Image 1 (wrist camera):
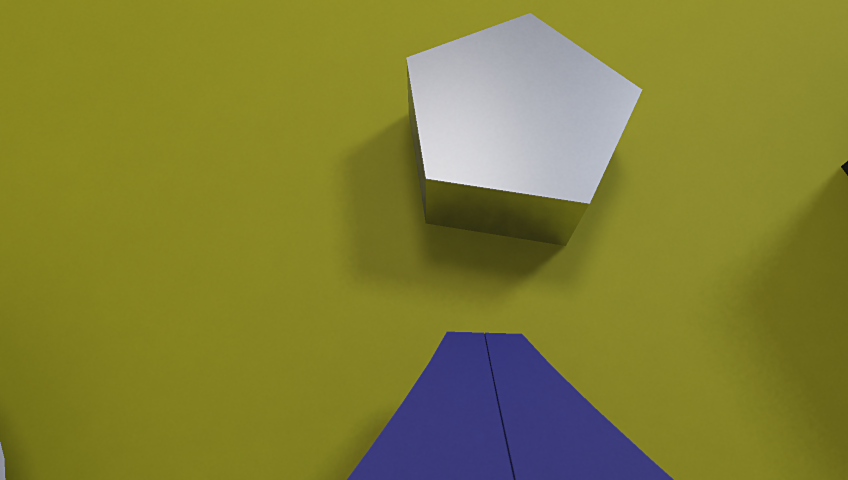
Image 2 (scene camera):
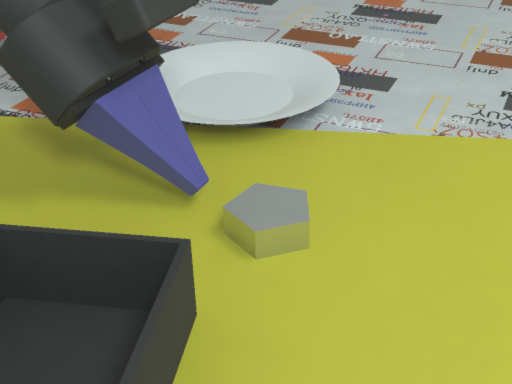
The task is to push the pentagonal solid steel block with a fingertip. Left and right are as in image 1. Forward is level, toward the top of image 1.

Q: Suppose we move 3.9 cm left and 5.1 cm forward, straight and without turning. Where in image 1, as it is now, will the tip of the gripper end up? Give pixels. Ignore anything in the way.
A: [298, 126]

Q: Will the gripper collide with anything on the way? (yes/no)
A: no

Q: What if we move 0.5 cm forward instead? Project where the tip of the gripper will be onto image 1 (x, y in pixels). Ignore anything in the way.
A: [481, 324]

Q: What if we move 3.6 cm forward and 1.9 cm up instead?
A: [483, 131]
